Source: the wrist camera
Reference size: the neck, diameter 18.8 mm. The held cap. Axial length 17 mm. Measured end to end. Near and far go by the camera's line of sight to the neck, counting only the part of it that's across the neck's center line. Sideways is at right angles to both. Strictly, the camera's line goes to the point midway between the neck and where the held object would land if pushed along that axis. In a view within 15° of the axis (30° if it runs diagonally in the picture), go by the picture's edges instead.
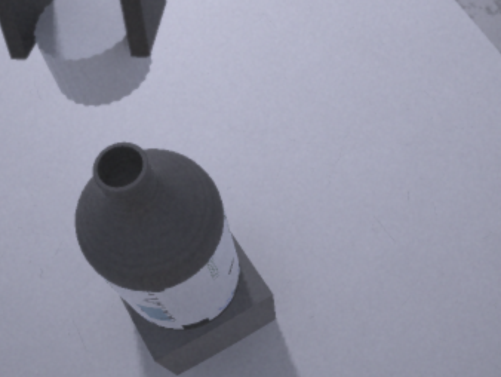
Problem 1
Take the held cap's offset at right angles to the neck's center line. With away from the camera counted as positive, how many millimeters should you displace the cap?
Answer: -1.7 mm
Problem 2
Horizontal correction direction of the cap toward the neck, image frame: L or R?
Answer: L
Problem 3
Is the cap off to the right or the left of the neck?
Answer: It's off to the right.
